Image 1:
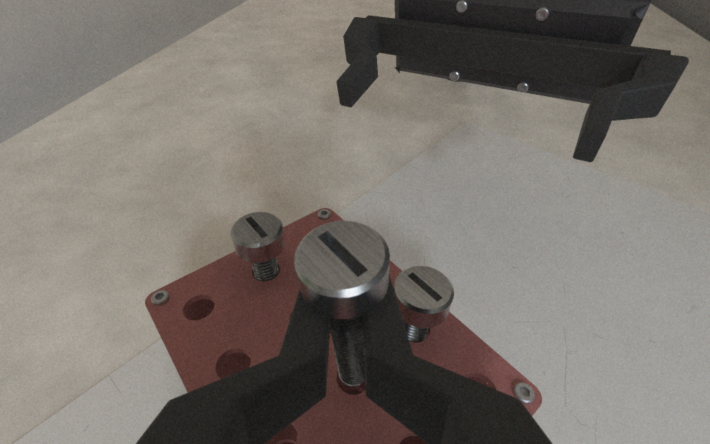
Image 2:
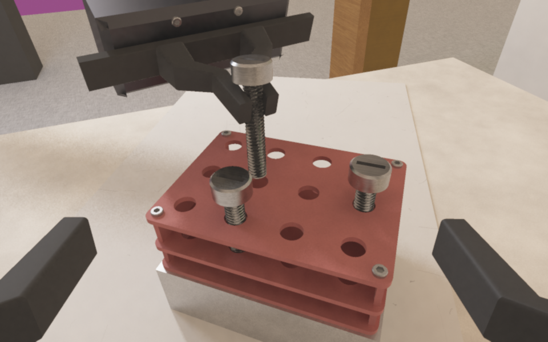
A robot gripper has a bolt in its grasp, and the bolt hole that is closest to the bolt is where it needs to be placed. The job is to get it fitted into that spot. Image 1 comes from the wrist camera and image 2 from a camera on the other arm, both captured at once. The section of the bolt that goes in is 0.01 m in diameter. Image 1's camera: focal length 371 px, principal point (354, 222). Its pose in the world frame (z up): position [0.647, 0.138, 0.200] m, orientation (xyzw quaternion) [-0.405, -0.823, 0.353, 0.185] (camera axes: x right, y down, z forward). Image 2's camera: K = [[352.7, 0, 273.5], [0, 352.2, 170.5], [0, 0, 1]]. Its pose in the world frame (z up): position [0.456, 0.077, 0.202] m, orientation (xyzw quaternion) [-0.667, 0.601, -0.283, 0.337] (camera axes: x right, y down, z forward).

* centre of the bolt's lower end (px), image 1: (353, 371)
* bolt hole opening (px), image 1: (353, 376)
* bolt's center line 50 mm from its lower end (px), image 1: (344, 285)
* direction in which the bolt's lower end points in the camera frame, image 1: [0.03, 0.67, 0.74]
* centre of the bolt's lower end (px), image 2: (257, 174)
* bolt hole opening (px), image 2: (258, 181)
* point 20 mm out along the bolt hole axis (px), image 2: (255, 151)
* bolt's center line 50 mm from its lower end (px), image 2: (252, 84)
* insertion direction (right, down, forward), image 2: [0.03, 0.79, 0.61]
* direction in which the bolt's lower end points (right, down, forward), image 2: [0.02, 0.84, 0.53]
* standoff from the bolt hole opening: 4.6 mm
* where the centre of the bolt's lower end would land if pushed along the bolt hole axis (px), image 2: (258, 181)
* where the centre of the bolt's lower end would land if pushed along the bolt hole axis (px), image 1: (353, 377)

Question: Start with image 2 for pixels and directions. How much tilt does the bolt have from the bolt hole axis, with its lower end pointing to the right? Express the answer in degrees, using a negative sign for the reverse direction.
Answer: -1

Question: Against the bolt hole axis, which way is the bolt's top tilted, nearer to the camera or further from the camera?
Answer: further

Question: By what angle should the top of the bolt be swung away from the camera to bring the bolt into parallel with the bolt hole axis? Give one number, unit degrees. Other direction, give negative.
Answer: -5
